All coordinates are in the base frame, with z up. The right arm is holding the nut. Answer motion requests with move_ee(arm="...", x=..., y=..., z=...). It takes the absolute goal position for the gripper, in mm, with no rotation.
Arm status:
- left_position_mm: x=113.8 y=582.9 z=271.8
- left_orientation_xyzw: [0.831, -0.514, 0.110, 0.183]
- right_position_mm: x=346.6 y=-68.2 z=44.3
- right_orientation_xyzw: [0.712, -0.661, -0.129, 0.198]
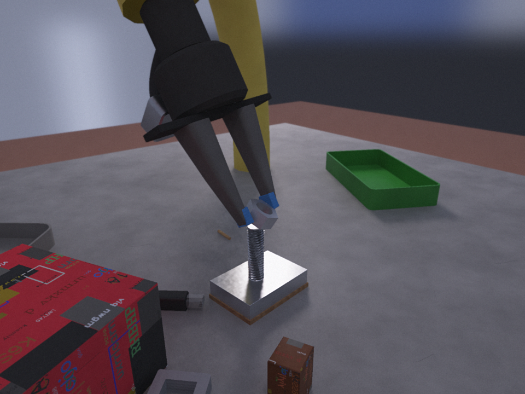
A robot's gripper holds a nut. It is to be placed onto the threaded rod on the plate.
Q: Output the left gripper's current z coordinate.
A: 271.8 mm
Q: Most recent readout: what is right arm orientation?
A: [0.712, -0.661, -0.129, 0.198]
